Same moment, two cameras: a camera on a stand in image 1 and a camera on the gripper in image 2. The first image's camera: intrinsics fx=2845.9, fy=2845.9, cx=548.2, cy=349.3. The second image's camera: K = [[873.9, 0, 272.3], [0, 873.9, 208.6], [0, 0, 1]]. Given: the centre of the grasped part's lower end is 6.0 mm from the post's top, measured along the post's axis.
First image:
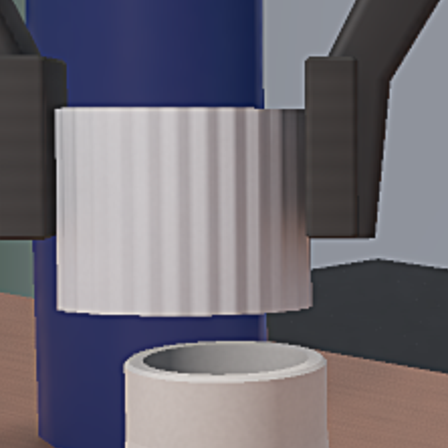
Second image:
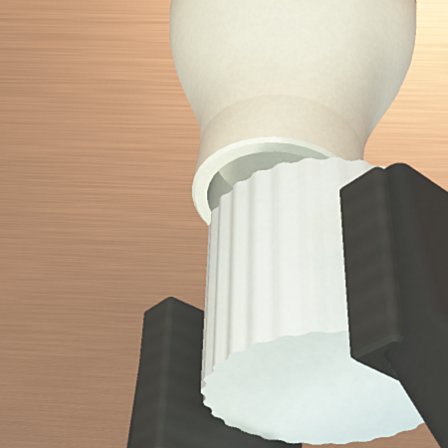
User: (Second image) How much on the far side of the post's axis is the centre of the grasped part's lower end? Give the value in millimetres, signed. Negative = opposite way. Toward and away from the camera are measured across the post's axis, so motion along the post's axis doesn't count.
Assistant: -1.0
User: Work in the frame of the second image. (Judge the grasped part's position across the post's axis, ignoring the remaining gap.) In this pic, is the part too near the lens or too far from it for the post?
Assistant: Too near
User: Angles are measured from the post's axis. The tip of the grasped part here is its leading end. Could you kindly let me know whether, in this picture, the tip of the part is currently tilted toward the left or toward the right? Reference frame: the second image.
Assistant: The tip is tilted toward the left.
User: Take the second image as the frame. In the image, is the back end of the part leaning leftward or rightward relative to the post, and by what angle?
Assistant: Rightward, 4°
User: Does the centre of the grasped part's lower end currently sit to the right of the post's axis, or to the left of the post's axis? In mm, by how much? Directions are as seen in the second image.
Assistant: Right, 6.8 mm
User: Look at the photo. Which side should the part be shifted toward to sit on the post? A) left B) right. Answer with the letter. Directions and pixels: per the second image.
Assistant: A
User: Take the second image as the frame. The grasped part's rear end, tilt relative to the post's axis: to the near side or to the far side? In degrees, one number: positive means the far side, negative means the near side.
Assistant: 4
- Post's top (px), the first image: (225, 358)
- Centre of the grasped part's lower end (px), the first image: (185, 307)
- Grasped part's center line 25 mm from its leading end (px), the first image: (183, 112)
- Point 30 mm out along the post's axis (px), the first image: (221, 124)
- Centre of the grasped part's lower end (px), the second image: (321, 230)
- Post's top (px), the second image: (276, 201)
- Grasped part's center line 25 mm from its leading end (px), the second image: (329, 391)
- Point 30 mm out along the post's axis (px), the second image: (261, 377)
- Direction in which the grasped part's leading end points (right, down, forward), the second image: [-0.01, -0.79, 0.61]
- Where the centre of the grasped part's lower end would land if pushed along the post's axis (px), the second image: (322, 200)
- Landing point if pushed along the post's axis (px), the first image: (186, 352)
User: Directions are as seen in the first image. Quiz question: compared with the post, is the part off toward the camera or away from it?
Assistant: Away from it
